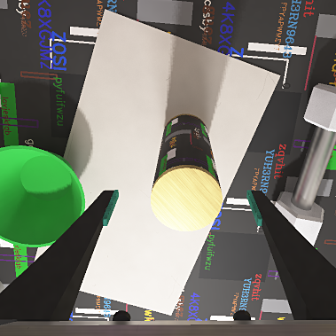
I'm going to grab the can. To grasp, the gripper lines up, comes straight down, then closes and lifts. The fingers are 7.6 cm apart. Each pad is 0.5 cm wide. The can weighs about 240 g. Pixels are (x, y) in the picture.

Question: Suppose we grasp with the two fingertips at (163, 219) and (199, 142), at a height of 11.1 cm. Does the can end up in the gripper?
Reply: Yes.
